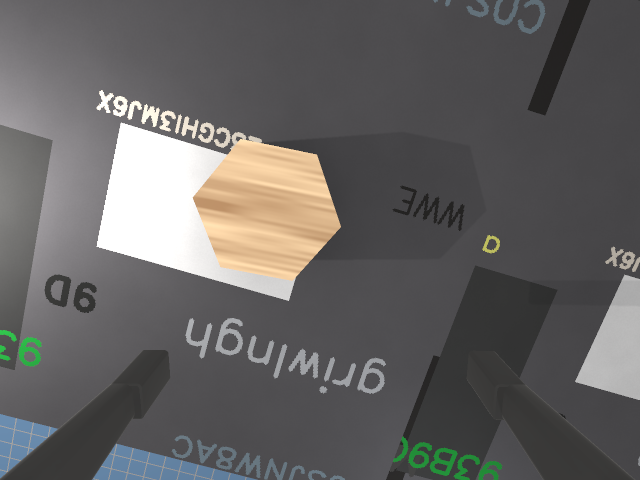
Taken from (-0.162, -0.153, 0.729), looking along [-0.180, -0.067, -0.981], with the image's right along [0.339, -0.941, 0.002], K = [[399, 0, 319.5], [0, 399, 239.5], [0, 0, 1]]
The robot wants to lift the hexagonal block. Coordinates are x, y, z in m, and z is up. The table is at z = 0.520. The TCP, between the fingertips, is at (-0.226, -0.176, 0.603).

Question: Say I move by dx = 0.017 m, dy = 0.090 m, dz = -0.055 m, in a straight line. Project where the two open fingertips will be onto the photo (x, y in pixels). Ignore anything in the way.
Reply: (32, 209) and (256, 210)

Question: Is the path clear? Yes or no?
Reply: No
